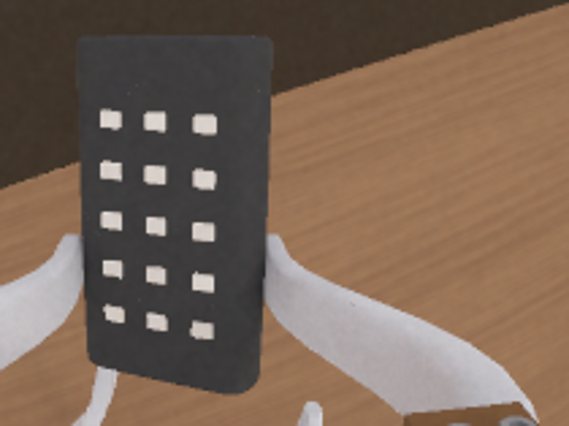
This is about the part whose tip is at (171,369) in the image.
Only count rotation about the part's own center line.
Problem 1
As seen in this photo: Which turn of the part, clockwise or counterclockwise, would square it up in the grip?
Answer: Counterclockwise

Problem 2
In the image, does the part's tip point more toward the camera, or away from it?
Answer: Away

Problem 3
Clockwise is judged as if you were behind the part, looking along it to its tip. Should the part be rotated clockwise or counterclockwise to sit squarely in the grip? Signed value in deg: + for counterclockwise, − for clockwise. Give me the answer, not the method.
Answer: 23.7

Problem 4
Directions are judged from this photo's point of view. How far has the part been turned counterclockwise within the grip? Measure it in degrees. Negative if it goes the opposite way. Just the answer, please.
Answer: -23.7
